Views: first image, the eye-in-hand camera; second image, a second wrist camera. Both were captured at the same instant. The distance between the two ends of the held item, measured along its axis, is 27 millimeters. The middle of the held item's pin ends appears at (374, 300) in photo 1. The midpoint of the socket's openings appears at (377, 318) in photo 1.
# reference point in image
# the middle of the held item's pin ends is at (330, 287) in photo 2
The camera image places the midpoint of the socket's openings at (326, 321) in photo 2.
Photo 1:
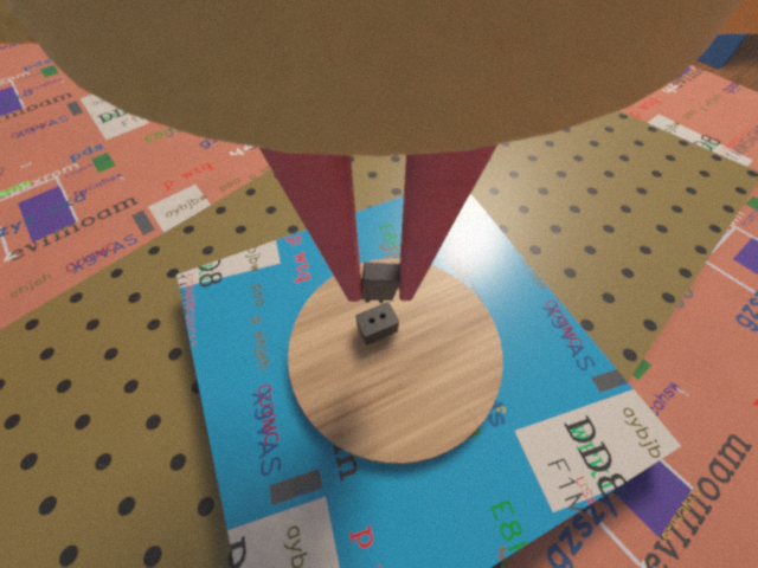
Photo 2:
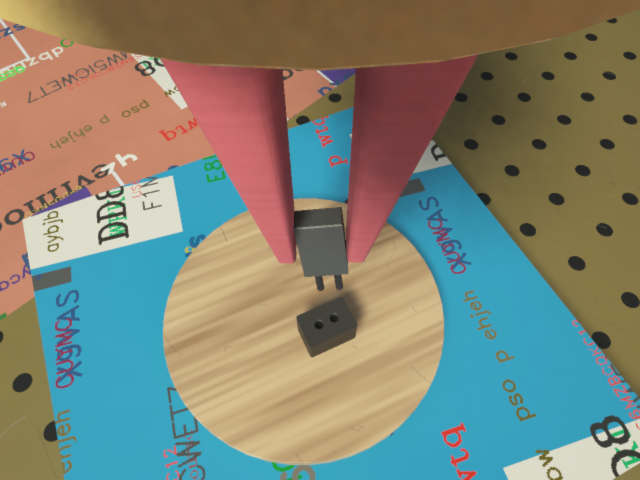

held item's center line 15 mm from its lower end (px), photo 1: (378, 286)
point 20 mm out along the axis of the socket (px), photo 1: (376, 294)
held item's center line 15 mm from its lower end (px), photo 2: (323, 252)
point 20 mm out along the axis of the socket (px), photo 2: (326, 293)
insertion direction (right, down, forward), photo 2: [0.01, 0.52, 0.85]
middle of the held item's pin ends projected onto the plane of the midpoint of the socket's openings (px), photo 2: (329, 314)
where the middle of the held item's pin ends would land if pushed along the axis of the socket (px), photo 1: (375, 322)
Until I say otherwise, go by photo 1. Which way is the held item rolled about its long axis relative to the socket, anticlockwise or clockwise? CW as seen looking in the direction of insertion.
clockwise
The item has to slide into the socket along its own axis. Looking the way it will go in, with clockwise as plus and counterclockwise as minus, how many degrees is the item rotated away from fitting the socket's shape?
+24°
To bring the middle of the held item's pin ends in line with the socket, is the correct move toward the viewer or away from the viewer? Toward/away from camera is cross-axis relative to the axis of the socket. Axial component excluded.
away
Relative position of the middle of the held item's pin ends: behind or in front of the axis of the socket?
in front
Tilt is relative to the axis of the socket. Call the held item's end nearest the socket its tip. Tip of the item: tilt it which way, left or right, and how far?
6° to the right
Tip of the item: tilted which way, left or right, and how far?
6° to the left
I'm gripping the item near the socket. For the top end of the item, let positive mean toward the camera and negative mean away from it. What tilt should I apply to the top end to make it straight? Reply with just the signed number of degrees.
-10
